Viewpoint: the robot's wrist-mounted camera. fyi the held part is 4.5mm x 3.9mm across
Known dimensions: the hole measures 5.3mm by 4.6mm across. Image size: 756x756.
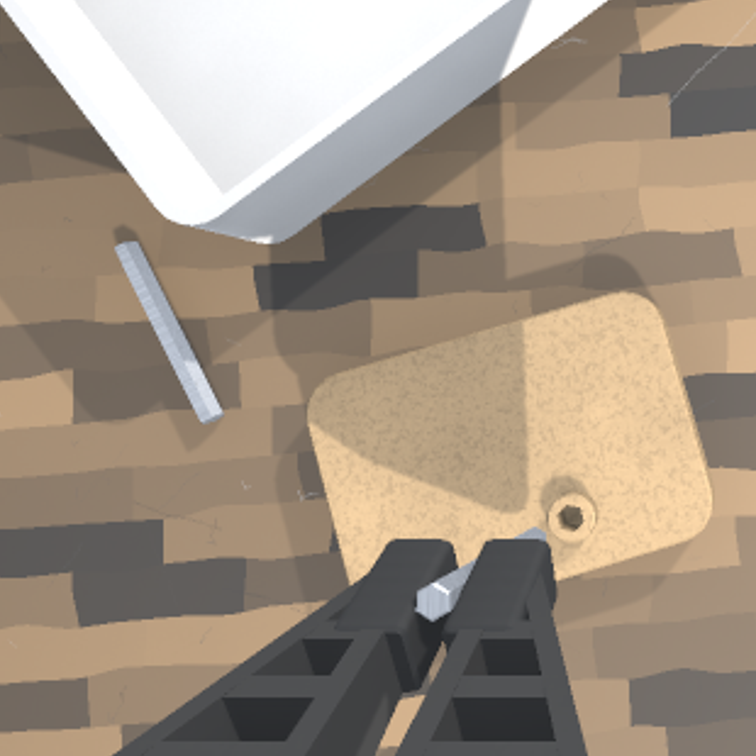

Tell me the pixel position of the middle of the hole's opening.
(570, 518)
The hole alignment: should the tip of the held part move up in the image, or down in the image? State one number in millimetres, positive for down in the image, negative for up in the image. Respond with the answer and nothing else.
0
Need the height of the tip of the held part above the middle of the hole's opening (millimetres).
16 mm
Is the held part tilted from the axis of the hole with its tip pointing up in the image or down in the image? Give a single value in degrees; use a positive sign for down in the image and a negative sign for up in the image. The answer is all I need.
2
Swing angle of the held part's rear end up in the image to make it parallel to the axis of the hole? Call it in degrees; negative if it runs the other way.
-2
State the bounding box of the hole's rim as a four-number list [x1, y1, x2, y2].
[557, 505, 583, 531]
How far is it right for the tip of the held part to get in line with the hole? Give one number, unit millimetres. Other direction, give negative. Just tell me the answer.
2
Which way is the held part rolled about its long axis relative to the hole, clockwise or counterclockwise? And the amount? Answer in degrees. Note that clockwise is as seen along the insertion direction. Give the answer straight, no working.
Clockwise, 17°
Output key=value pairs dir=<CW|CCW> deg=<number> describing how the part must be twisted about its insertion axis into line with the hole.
dir=CCW deg=17
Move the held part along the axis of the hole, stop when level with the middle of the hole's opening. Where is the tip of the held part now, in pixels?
(559, 520)
